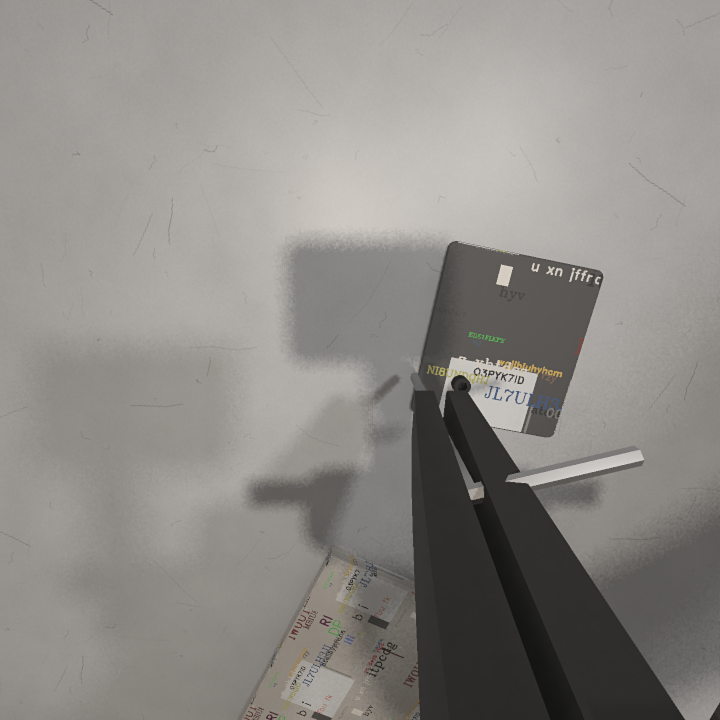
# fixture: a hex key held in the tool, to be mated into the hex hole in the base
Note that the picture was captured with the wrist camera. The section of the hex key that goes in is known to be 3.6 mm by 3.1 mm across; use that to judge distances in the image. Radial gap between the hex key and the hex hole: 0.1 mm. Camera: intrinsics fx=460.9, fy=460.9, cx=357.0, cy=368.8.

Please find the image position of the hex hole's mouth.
(462, 386)
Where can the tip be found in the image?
(414, 376)
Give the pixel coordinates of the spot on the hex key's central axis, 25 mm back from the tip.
(424, 397)
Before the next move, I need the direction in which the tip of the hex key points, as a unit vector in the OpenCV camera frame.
[0.00, -0.23, 0.97]
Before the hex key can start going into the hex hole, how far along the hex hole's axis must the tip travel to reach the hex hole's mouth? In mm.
9.3 mm
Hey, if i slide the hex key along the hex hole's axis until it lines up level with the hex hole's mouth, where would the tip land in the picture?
(411, 370)
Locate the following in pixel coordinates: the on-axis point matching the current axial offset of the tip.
(468, 393)
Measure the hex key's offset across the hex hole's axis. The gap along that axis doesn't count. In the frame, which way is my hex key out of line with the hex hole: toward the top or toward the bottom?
top
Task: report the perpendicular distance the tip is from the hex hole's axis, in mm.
20.5
